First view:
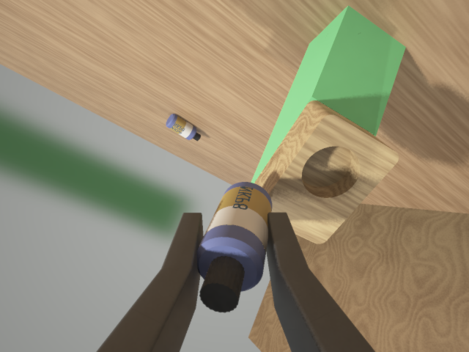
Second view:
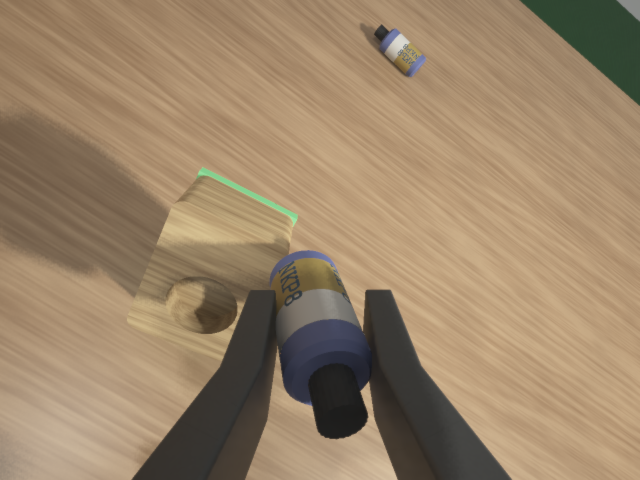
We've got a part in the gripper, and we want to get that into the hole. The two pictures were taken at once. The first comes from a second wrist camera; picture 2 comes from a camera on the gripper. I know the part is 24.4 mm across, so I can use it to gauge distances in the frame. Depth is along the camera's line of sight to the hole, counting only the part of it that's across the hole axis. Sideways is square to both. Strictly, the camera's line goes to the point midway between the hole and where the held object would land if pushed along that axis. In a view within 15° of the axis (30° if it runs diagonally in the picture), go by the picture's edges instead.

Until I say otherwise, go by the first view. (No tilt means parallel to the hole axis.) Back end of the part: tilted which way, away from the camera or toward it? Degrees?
Toward the camera, 6°

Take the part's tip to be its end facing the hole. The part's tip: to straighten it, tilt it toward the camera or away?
Toward, by 6°.

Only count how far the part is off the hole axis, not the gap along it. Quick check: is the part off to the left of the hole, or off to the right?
It's off to the left.

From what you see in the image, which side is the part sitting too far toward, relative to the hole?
The left

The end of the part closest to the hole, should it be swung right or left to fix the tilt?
It should be swung left.

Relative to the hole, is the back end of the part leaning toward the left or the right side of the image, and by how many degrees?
Toward the left side, 9 degrees
